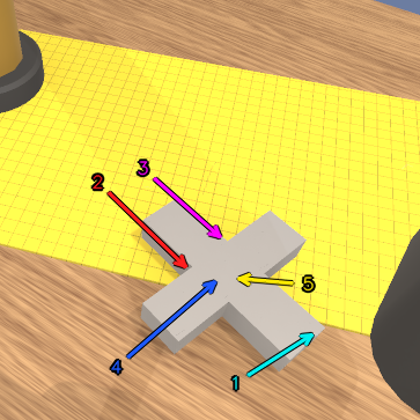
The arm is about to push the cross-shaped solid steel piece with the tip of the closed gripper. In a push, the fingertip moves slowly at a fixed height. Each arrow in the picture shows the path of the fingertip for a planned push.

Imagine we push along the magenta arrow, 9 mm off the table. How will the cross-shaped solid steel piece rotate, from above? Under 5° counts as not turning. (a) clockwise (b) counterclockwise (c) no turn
c
